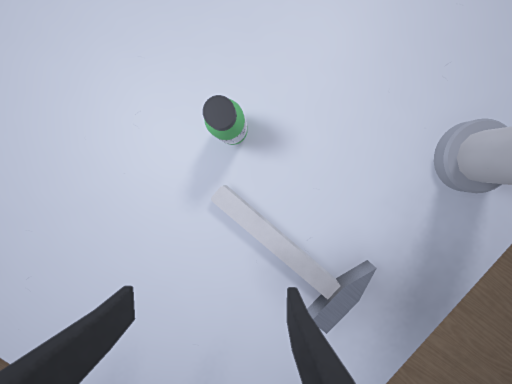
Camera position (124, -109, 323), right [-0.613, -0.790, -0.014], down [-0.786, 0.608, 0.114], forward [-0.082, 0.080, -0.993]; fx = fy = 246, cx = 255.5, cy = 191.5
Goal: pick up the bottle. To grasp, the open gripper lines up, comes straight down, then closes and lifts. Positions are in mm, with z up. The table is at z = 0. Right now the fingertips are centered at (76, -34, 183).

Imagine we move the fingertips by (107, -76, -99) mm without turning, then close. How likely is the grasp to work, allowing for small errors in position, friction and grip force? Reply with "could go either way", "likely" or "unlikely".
likely

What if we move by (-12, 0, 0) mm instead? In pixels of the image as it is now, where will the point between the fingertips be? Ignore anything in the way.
(223, 319)

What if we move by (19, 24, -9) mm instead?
(165, 295)
